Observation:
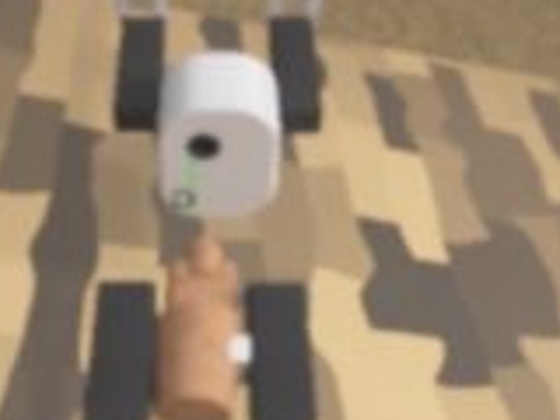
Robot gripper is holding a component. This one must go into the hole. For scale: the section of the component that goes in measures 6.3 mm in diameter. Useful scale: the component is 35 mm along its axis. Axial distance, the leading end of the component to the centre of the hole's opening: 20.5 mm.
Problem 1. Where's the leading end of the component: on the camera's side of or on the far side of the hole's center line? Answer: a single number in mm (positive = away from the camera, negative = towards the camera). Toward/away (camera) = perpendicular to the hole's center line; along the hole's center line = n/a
4
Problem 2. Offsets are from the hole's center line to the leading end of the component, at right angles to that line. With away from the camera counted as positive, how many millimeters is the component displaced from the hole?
4 mm
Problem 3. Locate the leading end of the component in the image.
(203, 246)
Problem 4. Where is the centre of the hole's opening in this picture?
(203, 147)
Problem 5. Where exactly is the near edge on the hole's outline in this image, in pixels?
(203, 133)
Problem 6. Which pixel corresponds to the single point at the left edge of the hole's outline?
(184, 147)
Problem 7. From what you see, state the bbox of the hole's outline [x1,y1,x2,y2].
[185, 133, 221, 160]
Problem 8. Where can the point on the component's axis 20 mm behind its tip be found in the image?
(198, 337)
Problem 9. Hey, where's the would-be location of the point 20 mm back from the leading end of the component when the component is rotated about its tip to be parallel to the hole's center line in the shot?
(202, 340)
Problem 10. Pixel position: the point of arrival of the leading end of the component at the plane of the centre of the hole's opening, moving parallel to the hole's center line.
(203, 164)
